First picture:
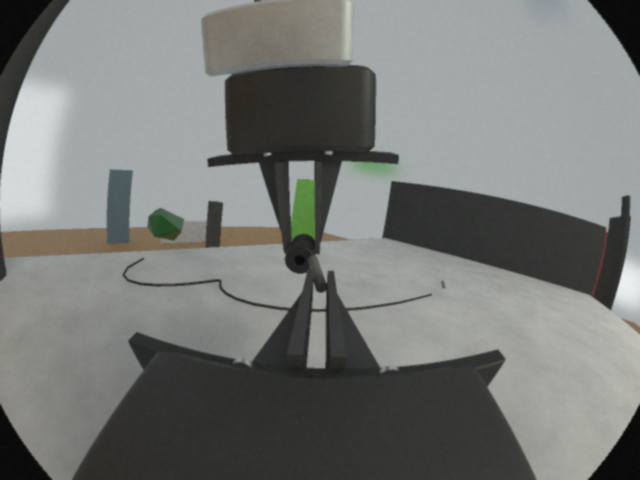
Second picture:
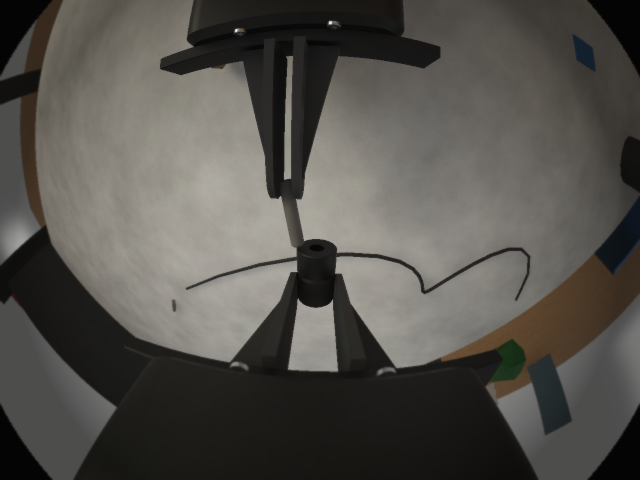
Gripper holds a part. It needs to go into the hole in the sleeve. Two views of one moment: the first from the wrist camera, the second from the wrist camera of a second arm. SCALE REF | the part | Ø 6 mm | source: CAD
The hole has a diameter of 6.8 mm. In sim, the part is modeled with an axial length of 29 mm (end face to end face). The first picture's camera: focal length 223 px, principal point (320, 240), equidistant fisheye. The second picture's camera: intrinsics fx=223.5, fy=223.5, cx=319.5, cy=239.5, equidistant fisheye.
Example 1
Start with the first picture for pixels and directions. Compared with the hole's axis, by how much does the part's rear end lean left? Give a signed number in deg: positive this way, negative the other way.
-13
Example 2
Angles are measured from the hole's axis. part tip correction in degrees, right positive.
13
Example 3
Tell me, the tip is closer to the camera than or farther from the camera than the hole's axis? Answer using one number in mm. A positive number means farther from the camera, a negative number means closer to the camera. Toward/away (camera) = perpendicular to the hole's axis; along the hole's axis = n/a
-3.4
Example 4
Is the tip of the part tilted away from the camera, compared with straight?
No
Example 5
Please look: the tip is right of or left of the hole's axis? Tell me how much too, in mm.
right, 7.7 mm
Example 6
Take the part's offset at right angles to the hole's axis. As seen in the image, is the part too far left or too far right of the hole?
Too far right
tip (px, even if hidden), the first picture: (312, 259)
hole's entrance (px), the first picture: (299, 260)
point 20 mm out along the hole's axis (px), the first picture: (295, 275)
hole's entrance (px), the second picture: (316, 247)
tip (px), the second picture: (298, 245)
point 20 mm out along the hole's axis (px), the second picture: (318, 204)
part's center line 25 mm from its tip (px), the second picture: (287, 189)
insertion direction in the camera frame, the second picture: [-0.03, 0.90, 0.43]
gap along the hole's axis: 1.4 mm
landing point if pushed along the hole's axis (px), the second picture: (298, 248)
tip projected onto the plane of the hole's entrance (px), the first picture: (313, 258)
